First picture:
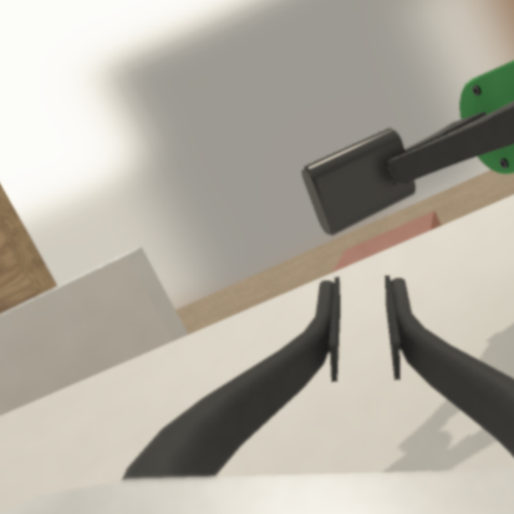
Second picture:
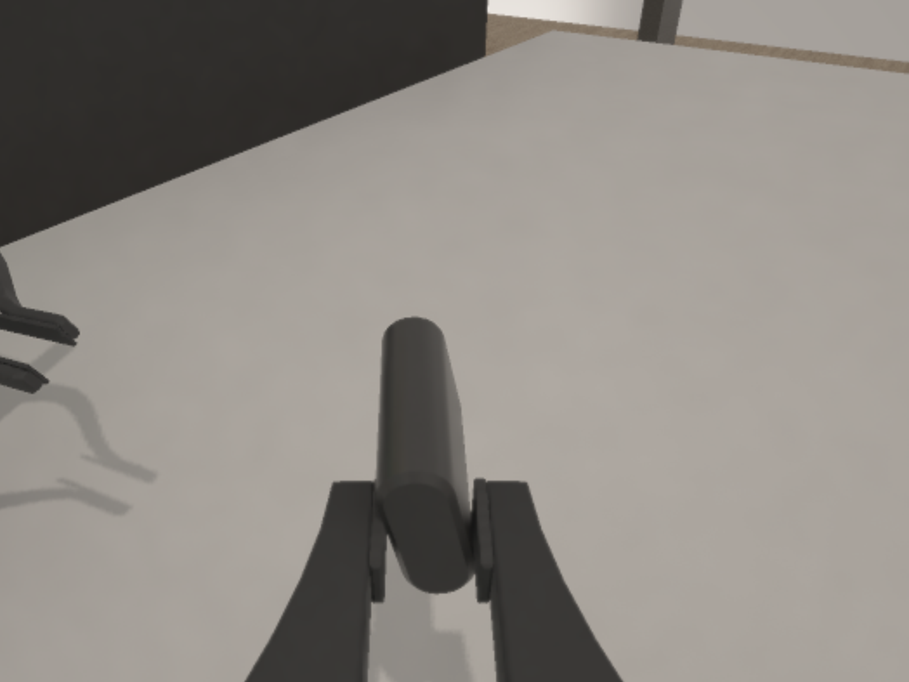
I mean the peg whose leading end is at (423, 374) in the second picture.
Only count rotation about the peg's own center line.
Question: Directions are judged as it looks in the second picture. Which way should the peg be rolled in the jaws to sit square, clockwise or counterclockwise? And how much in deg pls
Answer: clockwise, 12.3°

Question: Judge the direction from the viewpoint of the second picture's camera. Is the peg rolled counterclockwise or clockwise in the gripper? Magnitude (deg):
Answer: counterclockwise, 12.3°

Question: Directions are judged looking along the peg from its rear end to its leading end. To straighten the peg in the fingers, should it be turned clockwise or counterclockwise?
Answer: clockwise

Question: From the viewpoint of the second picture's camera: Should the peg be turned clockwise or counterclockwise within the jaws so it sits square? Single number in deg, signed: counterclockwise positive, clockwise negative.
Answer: -12.3
